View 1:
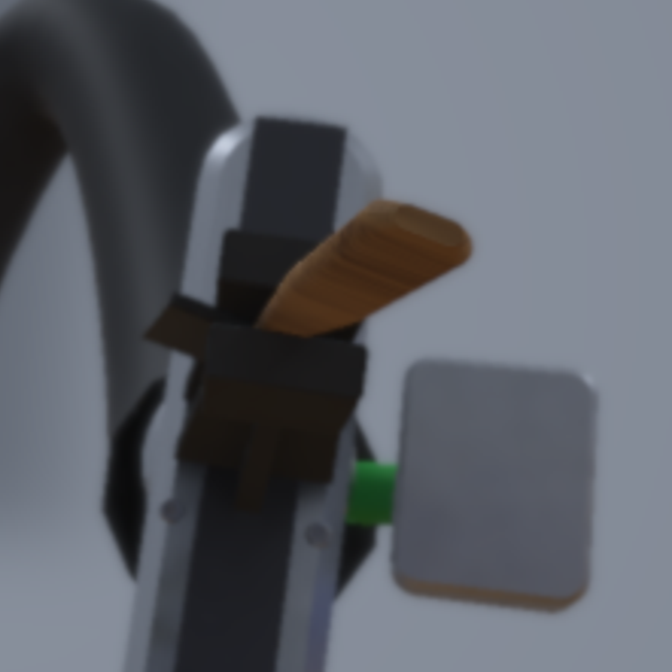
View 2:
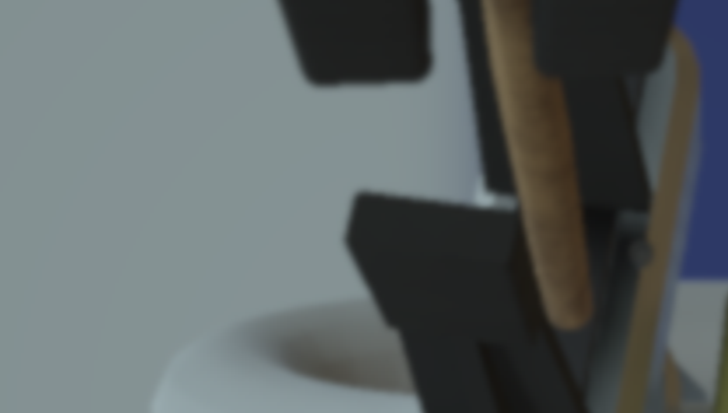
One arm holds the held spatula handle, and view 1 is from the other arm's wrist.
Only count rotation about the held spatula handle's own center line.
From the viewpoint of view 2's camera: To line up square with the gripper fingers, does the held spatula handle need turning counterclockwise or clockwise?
clockwise
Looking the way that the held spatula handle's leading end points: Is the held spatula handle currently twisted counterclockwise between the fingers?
yes
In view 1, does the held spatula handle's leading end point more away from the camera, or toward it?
toward
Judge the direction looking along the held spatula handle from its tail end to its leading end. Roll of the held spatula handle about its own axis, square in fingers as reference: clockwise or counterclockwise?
counterclockwise
